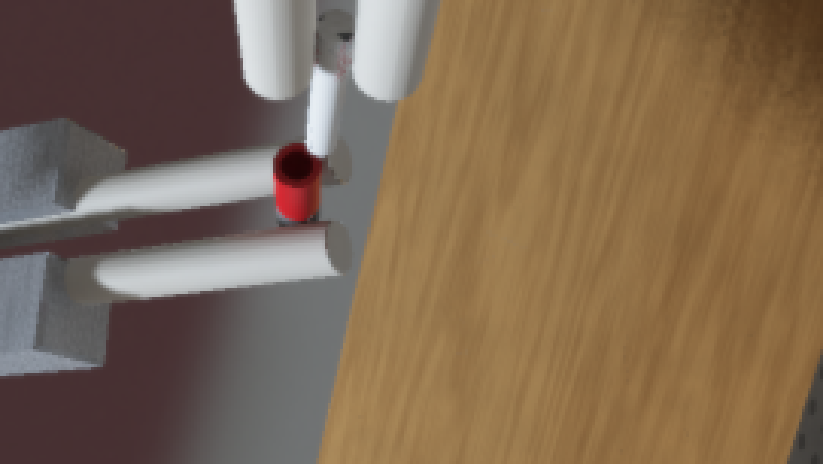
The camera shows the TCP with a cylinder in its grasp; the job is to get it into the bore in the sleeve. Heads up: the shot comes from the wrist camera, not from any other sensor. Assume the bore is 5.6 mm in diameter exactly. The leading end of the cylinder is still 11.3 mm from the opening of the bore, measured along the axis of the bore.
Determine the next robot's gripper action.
Tilt the cylinder's rear end 2° left, pivoting on its tip. Move the cylinder 4.1 mm left. Then guide it straight in.
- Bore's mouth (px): (297, 164)
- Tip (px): (321, 141)
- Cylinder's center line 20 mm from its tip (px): (328, 89)
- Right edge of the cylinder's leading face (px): (337, 141)
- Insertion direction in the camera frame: [-0.03, 0.45, 0.89]
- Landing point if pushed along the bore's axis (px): (320, 165)
